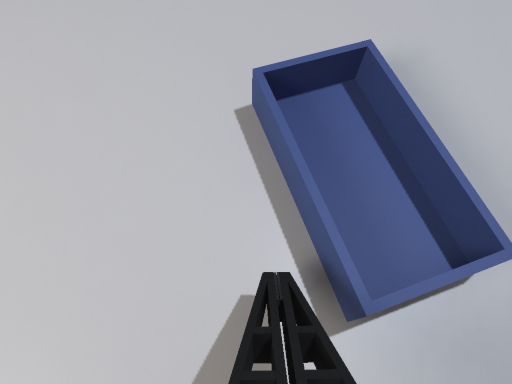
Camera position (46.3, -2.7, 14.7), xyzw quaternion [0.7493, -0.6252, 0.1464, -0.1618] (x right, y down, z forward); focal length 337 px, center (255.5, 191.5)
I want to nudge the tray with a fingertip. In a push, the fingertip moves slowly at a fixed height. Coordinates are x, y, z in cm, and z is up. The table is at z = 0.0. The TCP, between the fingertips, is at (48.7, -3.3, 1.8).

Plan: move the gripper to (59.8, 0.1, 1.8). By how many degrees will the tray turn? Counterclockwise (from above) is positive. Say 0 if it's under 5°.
0

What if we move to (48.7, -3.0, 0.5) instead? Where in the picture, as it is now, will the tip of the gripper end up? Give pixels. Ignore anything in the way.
(266, 287)

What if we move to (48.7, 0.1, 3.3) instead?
(181, 257)

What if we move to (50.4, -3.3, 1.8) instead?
(282, 240)

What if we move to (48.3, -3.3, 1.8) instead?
(273, 295)
